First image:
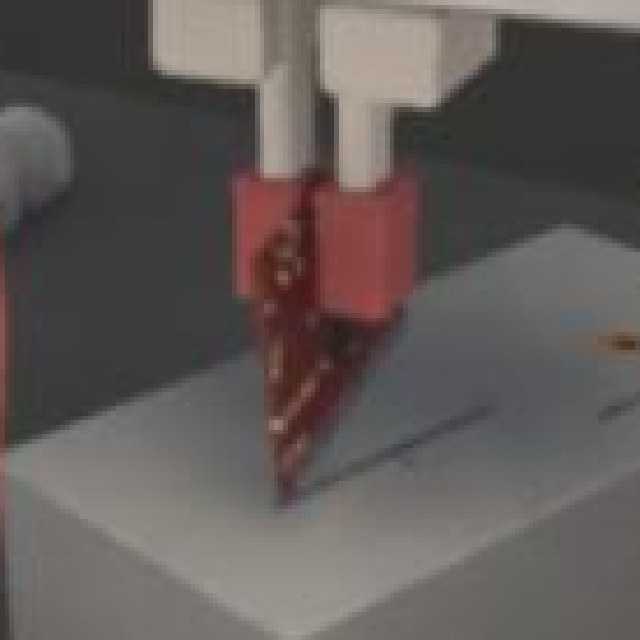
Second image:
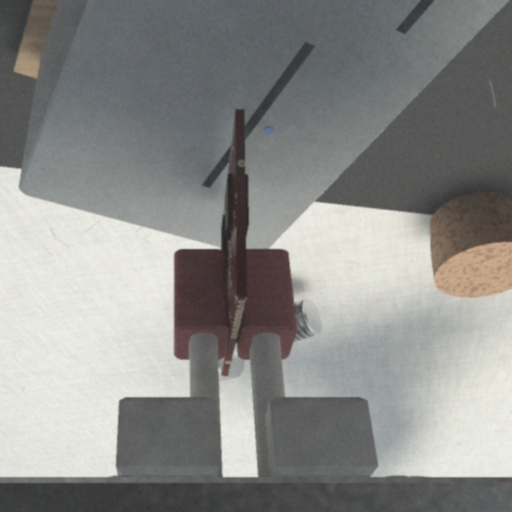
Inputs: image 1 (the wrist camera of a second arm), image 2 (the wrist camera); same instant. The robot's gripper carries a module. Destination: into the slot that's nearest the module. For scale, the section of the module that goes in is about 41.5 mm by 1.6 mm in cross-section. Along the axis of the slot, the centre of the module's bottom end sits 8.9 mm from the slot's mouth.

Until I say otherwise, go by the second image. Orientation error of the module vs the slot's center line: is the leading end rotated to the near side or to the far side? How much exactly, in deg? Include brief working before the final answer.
If it were straight, the module would be seen about 49° from end-on
It's seen about 57° from end-on
Its back end leans 57 - 49 = 8° to the far side, so its leading end points to the near side
Answer: 8 degrees to the near side
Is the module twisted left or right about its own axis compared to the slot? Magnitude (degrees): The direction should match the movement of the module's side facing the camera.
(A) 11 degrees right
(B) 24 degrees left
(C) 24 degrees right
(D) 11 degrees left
B
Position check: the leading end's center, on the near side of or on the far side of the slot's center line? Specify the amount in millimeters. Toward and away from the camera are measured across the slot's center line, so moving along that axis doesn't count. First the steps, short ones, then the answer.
The second image: leading end at [231, 175], slot at [251, 123]
The first image: leading end at [345, 408], slot at [388, 454]
Let g be the gap along the axis, d the offset away from the second image's camera, and s the offset to the right in the second image
s ≈ -4.7 mm
In the second image it looks 9.6 mm out along the axis: 0.7 g + 0.71 d + 0.02 s = 9.6
In the first image it looks 6.3 mm out along the axis: 0.88 g - 0.46 d - 0.12 s = 6.3
Solving: g = 9.0 mm, d = 4.8 mm
Answer: 4.8 mm to the far side
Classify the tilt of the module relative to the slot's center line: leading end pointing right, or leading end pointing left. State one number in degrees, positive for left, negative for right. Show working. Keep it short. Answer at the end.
Leading end at [231, 175]
30 mm back along its center line: [231, 316]
If it were straight, that would be at [237, 305]
The difference has a component of 7.4 px left
At about 5.63 px/mm, that's 7.4 / 5.63 = 1.3 mm
Its back end leans asin(1.3 / 30) = 2° that way, so its leading end points right
Answer: -2
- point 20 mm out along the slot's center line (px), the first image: [388, 323]
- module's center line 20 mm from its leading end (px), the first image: [332, 282]
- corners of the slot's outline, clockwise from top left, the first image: [270, 503], [488, 404], [498, 408], [280, 509]
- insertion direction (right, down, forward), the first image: [0.04, 0.91, 0.42]
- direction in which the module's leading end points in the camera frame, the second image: [0.03, -0.91, 0.41]
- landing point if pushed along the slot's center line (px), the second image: [229, 142]
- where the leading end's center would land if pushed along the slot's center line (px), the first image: [346, 466]
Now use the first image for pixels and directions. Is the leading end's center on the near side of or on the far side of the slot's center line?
near side
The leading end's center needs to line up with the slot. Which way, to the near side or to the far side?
far side
